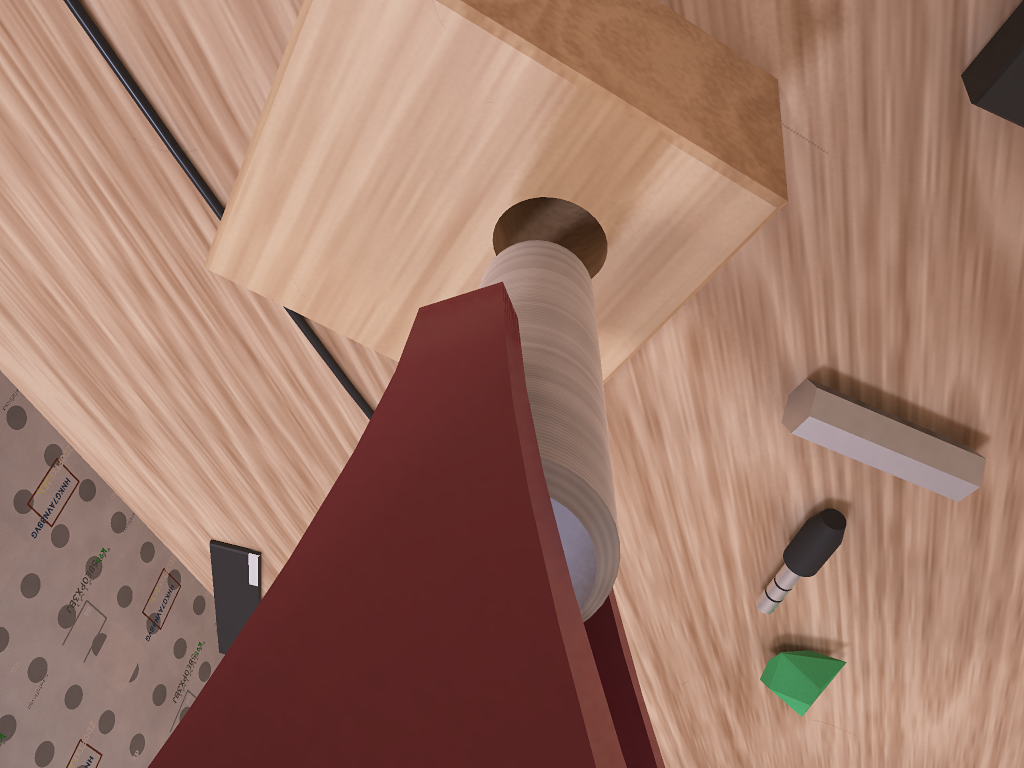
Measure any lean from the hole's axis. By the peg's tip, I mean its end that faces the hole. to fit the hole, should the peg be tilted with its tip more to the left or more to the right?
right

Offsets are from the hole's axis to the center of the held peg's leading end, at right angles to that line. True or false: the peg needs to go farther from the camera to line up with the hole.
True

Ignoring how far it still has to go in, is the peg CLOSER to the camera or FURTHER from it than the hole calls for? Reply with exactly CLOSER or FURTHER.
CLOSER

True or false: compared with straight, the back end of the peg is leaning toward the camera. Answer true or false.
true

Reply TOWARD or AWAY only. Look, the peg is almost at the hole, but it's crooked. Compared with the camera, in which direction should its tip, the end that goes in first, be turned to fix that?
TOWARD
